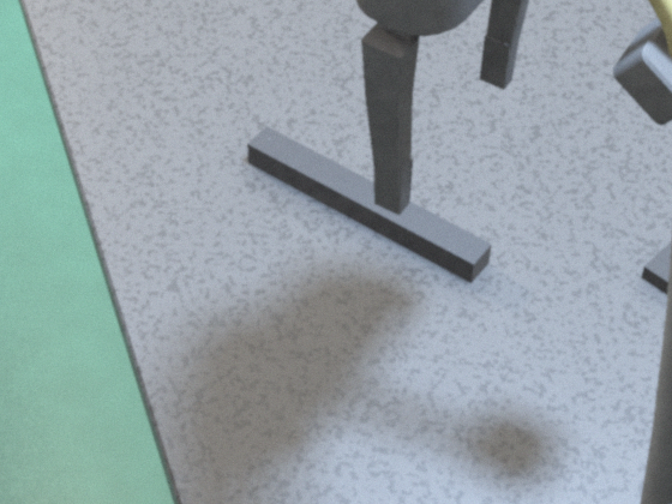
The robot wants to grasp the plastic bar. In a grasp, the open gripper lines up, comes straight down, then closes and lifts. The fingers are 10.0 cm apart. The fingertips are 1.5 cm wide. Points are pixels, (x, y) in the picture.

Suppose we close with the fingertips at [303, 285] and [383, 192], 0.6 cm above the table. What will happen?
It's held firmly, and lifts cleanly.
